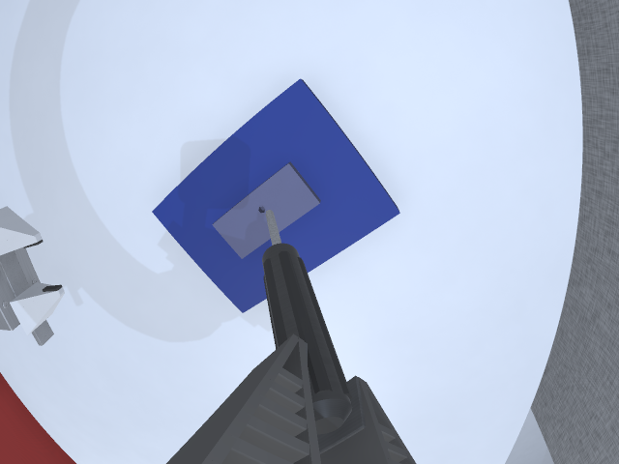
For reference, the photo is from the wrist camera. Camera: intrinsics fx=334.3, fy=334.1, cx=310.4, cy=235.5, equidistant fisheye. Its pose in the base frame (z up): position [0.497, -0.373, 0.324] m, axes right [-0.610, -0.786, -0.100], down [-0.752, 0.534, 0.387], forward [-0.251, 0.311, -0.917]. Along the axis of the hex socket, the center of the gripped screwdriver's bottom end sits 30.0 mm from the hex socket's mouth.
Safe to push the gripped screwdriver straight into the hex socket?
No. Tilt the gripped screwdriver's back end 17.9 deg to the left and 6.6 deg toward the top of the picture, pivoting on its leading end. Twist it 10.4 deg clockwise, as seen from its back end. Move the gripped screwdriver 11.5 mm to the left and 8.6 mm toward the bottom of the picture. Then push it straight in.
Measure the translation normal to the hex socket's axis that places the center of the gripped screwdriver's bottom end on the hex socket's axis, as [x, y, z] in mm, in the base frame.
[0.3, 14.4, 0.0]
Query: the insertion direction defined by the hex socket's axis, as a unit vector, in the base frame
[0.00, 0.00, -1.00]
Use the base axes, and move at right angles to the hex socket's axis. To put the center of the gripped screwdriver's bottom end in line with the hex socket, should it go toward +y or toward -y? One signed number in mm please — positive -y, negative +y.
-14.4
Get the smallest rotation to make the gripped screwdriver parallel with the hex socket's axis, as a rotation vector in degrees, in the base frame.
[-10, 16, 0]
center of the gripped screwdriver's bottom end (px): (269, 212)
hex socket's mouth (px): (261, 209)
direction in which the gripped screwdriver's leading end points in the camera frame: [-0.21, -0.48, 0.85]
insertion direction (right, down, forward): [0.10, -0.39, 0.92]
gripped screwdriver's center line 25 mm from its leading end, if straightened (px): (256, 231)
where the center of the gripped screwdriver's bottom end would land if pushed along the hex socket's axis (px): (280, 196)
